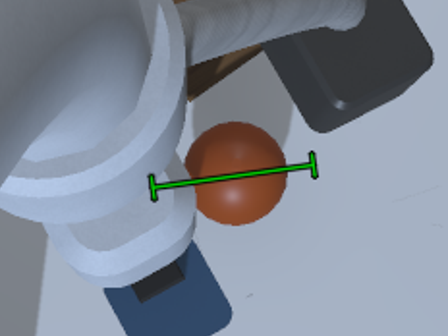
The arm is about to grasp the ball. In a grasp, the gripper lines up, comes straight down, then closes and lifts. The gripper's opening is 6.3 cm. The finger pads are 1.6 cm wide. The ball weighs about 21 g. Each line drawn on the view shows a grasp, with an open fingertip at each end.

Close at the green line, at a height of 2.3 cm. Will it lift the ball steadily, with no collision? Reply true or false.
true
